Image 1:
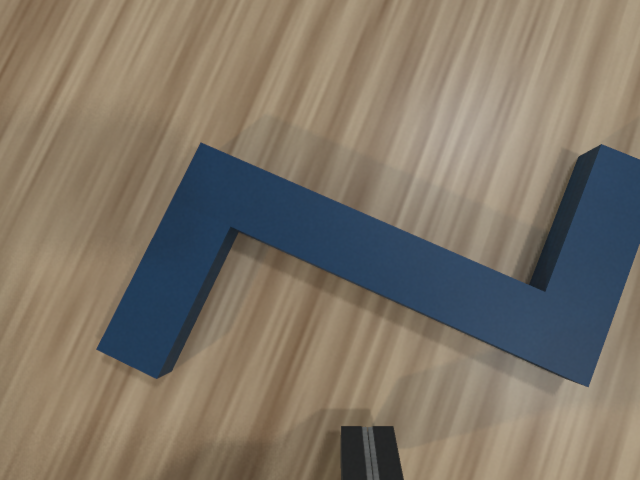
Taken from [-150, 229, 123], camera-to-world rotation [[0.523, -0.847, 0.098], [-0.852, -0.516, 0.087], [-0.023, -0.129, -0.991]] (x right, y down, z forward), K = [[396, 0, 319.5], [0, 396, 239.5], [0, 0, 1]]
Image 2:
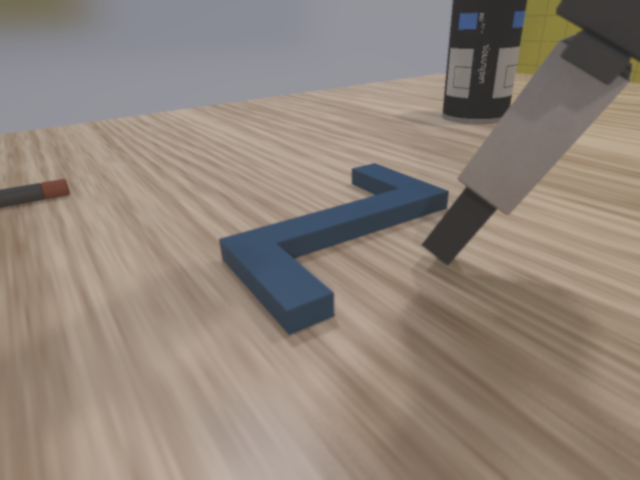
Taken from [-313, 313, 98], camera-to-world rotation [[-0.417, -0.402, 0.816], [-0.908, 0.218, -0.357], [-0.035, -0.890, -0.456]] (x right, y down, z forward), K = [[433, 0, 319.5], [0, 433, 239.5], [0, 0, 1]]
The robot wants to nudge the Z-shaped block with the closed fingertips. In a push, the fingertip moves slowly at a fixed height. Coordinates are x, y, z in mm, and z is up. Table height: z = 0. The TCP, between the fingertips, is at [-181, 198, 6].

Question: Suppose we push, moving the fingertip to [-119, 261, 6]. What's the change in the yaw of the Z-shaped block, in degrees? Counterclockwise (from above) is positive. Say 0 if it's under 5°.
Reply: -23
